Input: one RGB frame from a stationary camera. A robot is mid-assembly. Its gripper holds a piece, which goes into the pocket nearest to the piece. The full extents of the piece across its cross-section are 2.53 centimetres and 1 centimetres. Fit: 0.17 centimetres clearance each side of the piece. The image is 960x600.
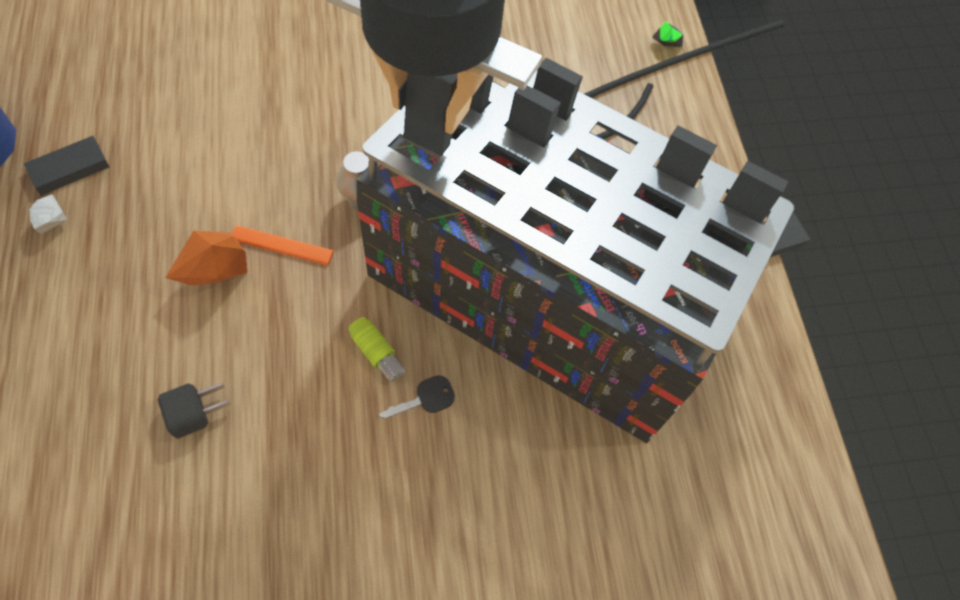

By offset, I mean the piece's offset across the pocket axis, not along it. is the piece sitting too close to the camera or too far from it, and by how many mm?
too far from the camera, 3.4 mm
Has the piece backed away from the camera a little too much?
Yes
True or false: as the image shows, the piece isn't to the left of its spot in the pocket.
True
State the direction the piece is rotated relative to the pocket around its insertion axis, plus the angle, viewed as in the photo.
counterclockwise, 4°
